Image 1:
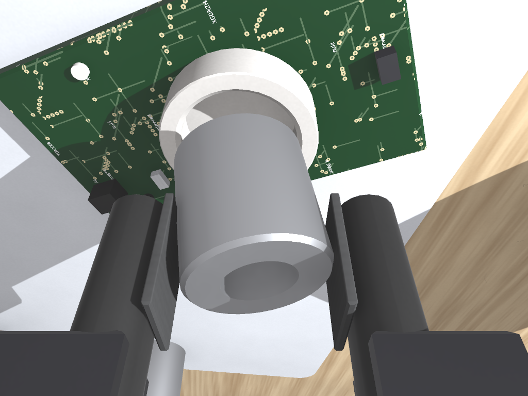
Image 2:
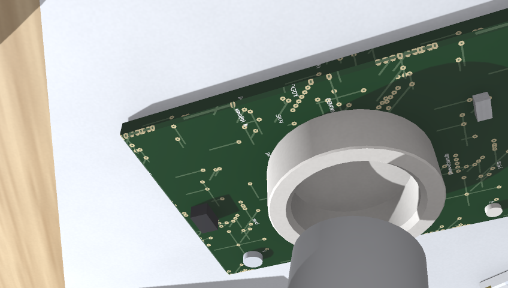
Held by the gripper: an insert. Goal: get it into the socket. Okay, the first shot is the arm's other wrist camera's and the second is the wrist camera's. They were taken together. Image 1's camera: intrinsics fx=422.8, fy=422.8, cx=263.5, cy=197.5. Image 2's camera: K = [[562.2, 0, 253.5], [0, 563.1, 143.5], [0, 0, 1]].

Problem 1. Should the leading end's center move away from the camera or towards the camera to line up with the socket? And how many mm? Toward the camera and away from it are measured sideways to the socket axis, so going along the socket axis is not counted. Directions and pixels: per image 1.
Away, 4 mm

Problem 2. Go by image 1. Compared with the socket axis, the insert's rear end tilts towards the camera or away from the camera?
Away

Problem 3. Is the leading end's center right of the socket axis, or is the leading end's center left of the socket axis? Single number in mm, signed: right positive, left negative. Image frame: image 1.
0

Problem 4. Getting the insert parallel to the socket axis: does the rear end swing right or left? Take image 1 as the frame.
Left

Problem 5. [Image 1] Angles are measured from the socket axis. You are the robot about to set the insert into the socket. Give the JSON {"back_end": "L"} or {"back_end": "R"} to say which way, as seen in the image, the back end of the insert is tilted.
{"back_end": "R"}
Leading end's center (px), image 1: (238, 163)
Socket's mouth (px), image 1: (239, 144)
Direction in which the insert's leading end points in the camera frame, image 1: [-0.17, -0.77, 0.61]
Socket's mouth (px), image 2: (355, 208)
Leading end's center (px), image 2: (357, 261)
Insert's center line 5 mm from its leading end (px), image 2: (357, 279)
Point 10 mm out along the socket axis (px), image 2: (361, 243)
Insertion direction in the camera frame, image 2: [0.00, -0.71, 0.70]
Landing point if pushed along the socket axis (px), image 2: (351, 219)
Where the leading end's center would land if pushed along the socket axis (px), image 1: (240, 132)

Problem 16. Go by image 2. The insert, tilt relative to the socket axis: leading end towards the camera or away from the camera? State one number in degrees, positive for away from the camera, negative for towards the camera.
8

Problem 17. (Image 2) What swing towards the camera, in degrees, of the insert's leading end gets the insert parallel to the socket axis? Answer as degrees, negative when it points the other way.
8
